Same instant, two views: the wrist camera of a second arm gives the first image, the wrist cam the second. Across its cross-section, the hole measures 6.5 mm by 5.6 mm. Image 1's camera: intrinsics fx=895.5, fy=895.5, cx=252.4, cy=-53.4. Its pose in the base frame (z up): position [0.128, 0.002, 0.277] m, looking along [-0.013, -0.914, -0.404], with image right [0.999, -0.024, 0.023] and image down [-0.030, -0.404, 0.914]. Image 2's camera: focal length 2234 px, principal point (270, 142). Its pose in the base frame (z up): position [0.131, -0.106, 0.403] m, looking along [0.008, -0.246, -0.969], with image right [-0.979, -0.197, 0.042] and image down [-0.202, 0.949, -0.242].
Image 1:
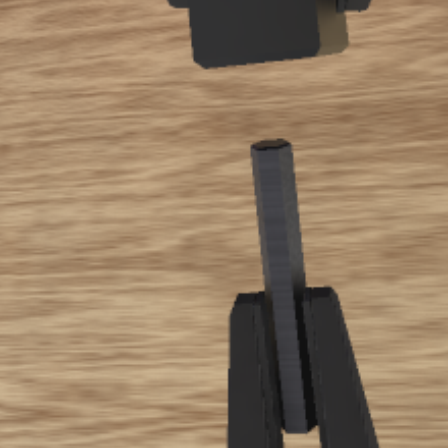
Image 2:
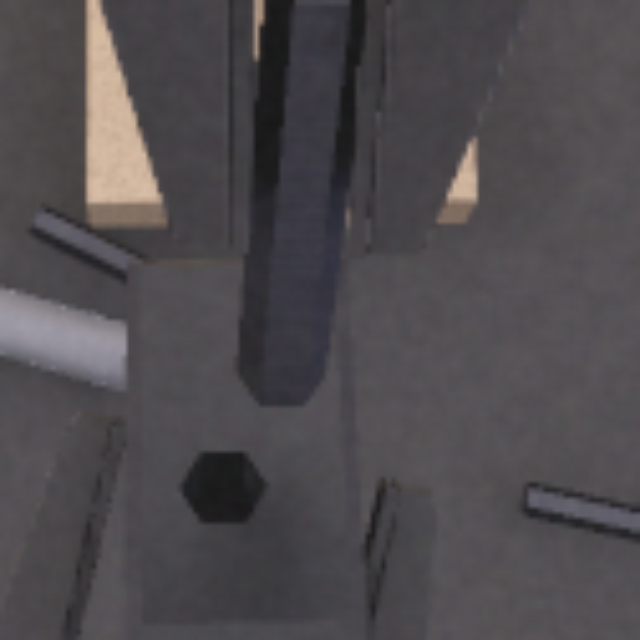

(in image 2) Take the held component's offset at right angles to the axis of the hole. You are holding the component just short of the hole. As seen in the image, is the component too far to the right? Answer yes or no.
Yes
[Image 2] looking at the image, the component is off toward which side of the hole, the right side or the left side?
the right side
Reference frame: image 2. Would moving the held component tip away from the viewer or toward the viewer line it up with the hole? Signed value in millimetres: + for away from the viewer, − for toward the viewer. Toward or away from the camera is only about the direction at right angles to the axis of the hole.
-3.4
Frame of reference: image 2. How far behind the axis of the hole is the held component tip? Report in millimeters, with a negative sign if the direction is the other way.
3.4
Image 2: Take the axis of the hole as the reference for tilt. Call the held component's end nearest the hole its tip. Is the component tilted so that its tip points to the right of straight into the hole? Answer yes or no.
no
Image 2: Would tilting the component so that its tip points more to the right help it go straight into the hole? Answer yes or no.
yes
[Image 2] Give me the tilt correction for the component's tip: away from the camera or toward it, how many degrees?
Away from the camera, 7°
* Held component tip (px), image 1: (270, 142)
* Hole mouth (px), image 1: (284, 59)
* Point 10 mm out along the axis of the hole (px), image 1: (292, 131)
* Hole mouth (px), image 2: (223, 487)
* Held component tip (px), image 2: (280, 376)
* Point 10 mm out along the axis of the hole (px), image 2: (223, 430)
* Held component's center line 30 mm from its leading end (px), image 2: (308, 96)
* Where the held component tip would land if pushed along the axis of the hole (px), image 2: (277, 445)
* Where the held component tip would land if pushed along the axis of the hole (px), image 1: (261, 62)
